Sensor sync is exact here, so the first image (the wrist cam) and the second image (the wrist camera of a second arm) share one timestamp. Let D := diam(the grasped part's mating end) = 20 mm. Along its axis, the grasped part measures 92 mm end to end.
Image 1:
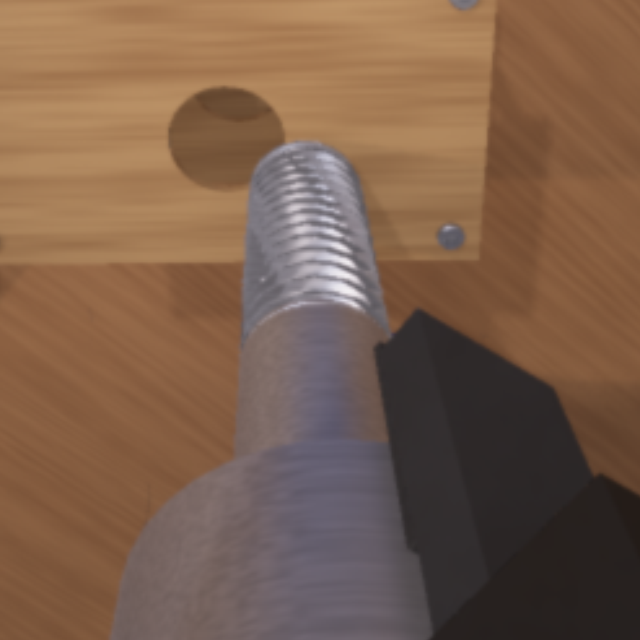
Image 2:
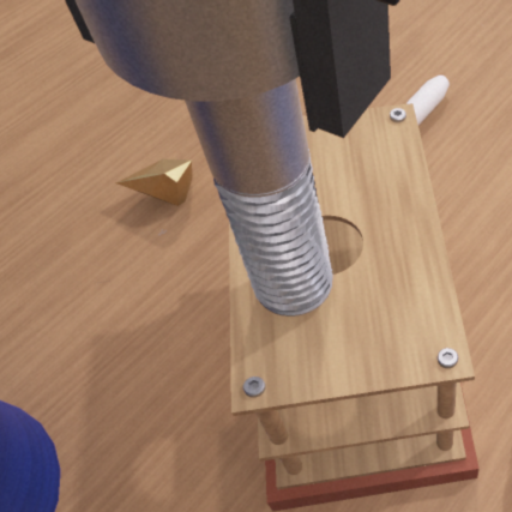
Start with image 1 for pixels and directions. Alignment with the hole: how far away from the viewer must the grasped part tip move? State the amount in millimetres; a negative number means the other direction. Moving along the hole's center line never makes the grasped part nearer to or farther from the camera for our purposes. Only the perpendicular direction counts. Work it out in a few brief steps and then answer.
Image 1: leading end at [304, 188], hole at [226, 140]
Image 2: leading end at [294, 285], hole at [324, 244]
Let g be the gap along the axis, d the offset away from image 1's camera, and s the offset to the right in image 1
s ≈ 14.3 mm
In image 1 it looks 6.0 mm out along the axis: 0.46 g + 0.88 d - 0.1 s = 6.0
In image 2 it looks -8.4 mm out along the axis: 0.64 g + 0.14 d - 0.76 s = -8.4
Solving: g = 2.3 mm, d = 7.3 mm
Final answer: -7.3
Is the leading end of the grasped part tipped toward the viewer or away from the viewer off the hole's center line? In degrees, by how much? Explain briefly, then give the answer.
If it were straight, the grasped part would be seen about 31° from end-on
It's seen about 29° from end-on
Its back end leans 31 - 29 = 2° toward the viewer, so its leading end points away from the viewer
Final answer: away, 2 degrees
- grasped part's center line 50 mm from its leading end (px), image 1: [319, 402]
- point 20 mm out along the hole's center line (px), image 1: [215, 201]
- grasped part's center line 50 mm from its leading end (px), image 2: [253, 135]
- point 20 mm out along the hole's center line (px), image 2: [313, 192]
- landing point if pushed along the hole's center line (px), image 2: [295, 290]
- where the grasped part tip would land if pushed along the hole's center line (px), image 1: [304, 182]
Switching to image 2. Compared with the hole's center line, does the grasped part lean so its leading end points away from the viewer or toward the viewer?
away
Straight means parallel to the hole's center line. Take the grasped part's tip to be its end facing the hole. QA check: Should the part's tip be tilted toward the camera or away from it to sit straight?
The tip should be tilted 2° toward the camera.
